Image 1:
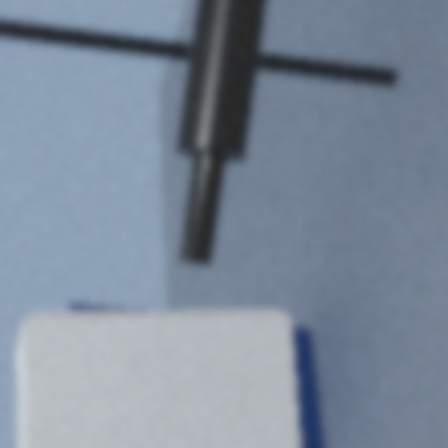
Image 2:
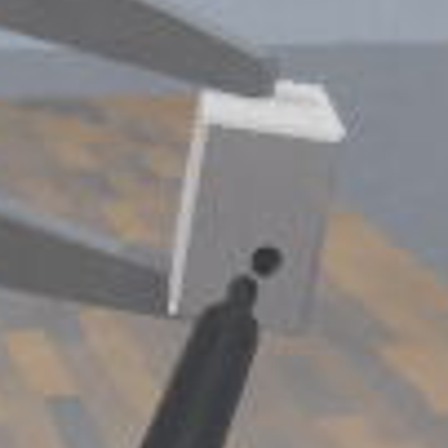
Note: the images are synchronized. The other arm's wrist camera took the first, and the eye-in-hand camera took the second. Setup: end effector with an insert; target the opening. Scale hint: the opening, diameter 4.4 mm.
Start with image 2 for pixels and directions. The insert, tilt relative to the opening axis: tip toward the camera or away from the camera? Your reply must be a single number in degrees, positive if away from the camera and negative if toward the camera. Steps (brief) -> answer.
Tip at (244, 288)
30 mm back along its center line: (198, 404)
If it were straight, that would be at (251, 372)
The difference has a component of 30.2 px away from the camera
At about 8.64 px/mm, that's 30.2 / 8.64 = 3.5 mm
Its rear end leans asin(3.5 / 30) = 7° that way, so its tip points toward the camera
So: -7
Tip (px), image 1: (195, 263)
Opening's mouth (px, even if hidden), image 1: (178, 329)
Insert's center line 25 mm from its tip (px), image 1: (225, 50)
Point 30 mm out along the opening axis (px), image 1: (165, 84)
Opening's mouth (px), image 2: (266, 262)
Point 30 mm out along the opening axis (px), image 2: (276, 338)
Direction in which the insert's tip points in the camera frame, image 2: [0.31, -0.40, 0.86]
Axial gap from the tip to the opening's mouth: 7.1 mm
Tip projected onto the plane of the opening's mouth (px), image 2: (243, 272)
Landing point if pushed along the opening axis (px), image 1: (198, 324)
